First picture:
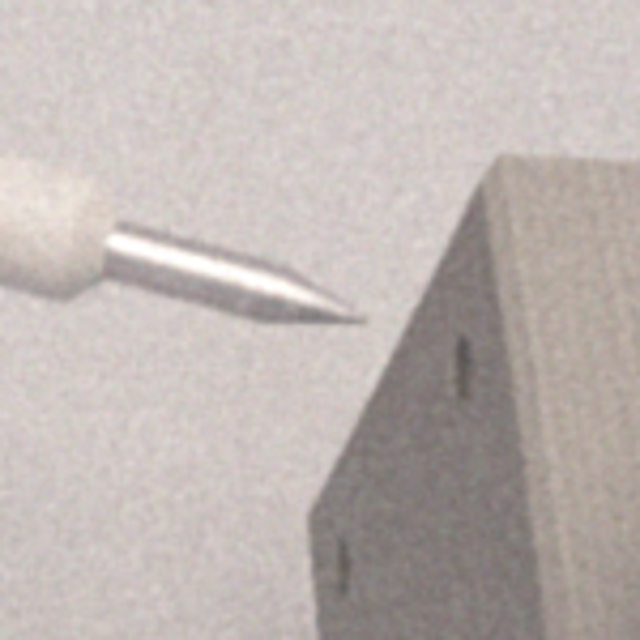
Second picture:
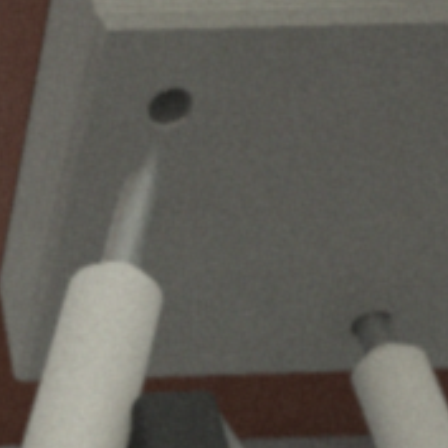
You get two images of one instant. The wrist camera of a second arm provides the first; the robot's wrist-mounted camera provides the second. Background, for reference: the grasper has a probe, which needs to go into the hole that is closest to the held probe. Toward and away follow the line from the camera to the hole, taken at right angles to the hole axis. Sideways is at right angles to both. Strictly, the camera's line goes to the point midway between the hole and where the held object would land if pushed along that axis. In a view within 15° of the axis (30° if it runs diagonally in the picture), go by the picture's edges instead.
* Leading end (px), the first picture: (365, 320)
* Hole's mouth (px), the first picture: (459, 368)
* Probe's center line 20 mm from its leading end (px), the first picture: (61, 236)
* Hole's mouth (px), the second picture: (170, 108)
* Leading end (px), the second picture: (154, 144)
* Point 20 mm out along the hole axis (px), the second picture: (215, 252)
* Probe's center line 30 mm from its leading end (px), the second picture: (87, 396)
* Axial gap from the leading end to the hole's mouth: 5.9 mm
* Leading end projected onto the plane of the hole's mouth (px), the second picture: (142, 104)
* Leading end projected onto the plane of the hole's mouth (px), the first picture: (455, 322)
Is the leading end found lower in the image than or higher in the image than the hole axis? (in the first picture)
Higher
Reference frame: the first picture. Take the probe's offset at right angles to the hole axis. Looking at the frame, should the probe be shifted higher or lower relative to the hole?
Lower
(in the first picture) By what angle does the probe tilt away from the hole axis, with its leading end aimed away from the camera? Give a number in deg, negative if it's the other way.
-16.1
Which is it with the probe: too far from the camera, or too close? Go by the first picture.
Too far from the camera, 0.9 mm.
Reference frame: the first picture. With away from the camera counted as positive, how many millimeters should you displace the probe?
-0.9 mm
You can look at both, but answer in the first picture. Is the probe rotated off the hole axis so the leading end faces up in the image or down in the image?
Down
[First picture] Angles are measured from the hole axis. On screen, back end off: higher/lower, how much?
Higher, 14.8°
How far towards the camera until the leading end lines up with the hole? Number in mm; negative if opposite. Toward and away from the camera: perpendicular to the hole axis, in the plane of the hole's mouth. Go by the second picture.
-1.8
